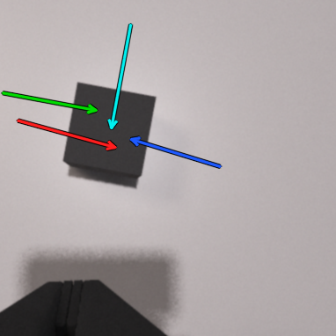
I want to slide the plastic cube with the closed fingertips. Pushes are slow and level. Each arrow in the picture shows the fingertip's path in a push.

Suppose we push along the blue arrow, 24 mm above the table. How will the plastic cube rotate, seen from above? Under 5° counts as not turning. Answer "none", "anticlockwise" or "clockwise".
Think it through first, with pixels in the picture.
The push goes from (219, 166) to (131, 139).
In the picture, it goes mostly left.
The center of mass is at (109, 134).
The push's line passes through the center of mass.
Pushing left, through the center of mass, slides it with almost no turn.
Answer: none
